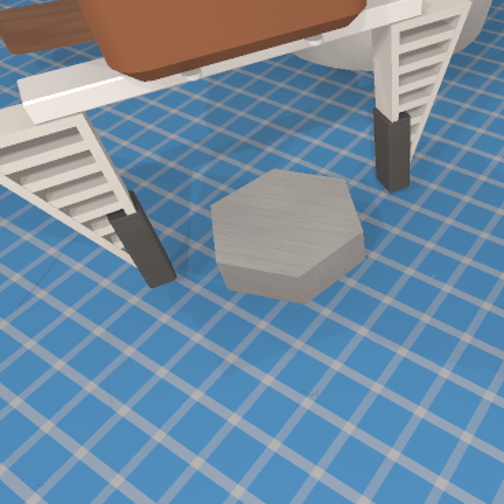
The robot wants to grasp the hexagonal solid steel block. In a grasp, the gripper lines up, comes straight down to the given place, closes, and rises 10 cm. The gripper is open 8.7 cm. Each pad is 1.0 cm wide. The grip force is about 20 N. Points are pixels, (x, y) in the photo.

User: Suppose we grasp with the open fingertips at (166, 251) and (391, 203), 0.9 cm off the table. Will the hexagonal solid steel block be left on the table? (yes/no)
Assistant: no
